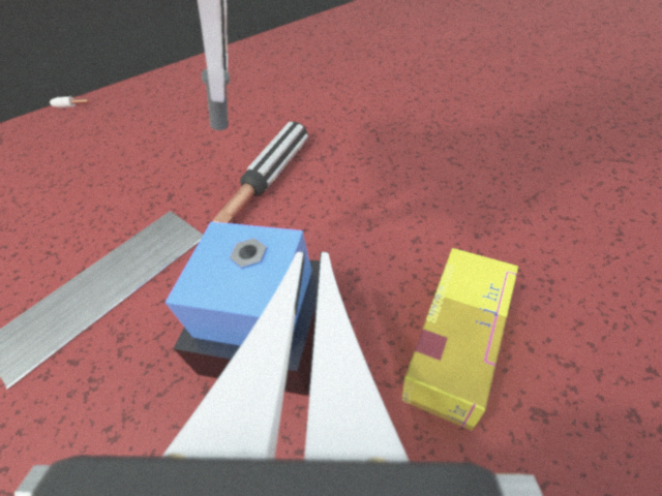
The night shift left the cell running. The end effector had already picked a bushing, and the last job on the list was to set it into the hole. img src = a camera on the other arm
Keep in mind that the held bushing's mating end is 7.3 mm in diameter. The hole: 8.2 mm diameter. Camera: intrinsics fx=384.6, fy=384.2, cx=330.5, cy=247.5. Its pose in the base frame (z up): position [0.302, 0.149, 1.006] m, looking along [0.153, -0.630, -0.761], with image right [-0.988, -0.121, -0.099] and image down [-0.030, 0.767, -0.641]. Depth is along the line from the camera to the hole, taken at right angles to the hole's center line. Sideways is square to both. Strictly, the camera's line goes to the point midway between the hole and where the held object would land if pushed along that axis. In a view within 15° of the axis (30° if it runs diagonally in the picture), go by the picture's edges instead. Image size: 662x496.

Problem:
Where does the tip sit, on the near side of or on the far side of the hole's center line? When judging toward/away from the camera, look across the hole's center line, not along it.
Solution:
far side
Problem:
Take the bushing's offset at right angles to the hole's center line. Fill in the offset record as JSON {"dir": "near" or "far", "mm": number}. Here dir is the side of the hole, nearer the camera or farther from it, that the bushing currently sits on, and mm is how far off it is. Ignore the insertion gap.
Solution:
{"dir": "far", "mm": 35.6}
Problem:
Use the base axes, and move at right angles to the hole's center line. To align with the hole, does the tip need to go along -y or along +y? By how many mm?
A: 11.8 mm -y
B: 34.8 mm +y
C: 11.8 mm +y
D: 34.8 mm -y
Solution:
B
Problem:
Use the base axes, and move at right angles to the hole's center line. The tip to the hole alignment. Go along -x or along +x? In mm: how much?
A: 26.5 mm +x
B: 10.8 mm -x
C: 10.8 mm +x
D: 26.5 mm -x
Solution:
B
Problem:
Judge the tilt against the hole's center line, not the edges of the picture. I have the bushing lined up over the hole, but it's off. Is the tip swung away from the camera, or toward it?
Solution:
Away from the camera.
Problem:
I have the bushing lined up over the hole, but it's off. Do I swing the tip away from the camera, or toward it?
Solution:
Toward the camera.
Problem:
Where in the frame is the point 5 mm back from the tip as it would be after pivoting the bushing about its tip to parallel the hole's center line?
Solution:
(215, 113)
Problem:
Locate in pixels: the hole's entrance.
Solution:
(247, 251)
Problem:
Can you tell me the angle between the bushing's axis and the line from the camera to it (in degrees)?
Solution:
53.9
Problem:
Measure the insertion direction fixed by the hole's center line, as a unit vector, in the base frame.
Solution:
[0.00, 0.00, -1.00]
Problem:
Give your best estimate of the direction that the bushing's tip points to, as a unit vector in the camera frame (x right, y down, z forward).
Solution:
[-0.16, 0.60, 0.79]
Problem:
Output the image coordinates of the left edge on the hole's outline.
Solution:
(238, 255)
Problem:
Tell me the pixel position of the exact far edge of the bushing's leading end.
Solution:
(217, 119)
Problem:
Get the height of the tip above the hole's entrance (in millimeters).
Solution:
39.2
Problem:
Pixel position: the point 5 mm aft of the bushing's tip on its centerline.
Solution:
(218, 114)
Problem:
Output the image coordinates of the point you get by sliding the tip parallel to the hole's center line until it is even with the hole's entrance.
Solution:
(245, 196)
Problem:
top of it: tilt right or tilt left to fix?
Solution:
left
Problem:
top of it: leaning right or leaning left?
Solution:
right
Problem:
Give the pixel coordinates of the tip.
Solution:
(219, 124)
